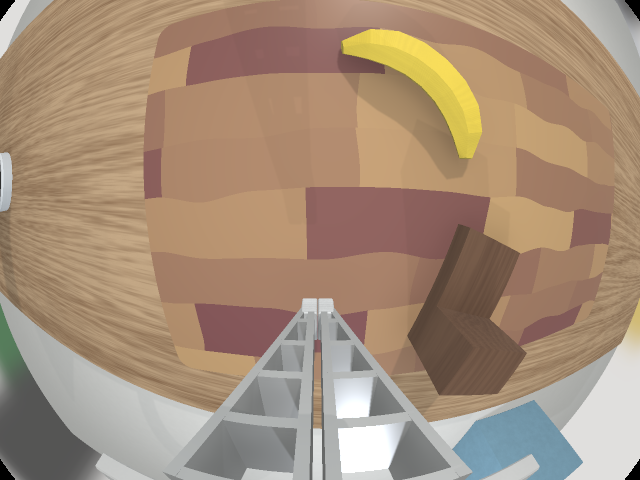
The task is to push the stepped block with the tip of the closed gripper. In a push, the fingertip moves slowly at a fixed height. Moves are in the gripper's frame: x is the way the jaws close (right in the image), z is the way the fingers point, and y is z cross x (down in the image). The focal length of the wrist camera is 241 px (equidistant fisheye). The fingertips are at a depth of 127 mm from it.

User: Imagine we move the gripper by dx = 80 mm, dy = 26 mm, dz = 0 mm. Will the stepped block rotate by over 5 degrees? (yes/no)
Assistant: yes

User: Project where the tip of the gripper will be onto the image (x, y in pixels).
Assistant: (440, 340)

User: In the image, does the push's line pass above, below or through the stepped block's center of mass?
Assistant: Below it

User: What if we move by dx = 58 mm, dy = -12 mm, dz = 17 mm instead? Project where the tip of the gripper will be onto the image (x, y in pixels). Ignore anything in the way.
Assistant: (411, 277)
